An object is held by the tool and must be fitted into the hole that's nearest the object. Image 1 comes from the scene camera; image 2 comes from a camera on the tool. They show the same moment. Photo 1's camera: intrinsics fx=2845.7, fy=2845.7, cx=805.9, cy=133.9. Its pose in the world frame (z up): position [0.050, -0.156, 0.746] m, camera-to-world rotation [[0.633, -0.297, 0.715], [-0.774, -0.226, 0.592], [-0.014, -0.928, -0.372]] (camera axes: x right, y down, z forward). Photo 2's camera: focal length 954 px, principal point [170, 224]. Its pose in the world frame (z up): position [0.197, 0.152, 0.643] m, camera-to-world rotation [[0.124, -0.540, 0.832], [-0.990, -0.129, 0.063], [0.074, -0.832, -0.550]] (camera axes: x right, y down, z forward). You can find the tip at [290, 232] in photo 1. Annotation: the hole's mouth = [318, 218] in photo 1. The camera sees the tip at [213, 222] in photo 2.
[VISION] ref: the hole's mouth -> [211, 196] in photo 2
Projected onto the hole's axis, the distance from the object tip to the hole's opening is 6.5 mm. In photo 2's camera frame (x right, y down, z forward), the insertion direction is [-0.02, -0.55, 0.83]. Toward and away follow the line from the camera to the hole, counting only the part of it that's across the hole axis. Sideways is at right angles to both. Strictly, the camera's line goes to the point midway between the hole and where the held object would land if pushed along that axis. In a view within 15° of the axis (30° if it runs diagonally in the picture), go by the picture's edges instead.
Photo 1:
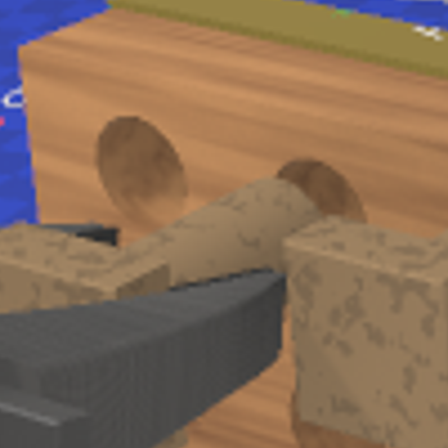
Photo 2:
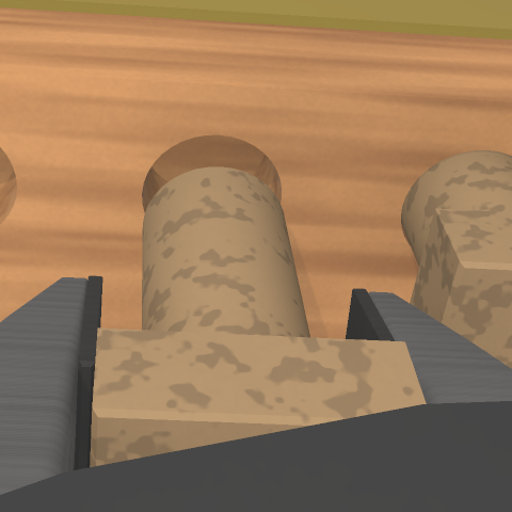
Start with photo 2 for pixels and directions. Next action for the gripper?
It's lined up and straight, so guide it straight in.
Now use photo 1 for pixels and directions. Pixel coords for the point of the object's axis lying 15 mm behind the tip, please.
[222, 268]
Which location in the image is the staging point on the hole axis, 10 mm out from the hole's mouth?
[275, 241]
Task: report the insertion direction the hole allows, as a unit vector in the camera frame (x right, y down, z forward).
[0.52, -0.33, 0.79]
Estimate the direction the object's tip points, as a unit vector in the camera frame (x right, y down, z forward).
[0.52, -0.32, 0.79]
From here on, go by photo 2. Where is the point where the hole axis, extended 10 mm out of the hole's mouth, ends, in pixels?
[216, 237]
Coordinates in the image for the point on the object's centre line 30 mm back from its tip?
[228, 377]
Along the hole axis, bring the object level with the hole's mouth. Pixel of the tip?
[210, 196]
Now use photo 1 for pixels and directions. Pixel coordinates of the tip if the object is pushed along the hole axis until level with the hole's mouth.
[318, 217]
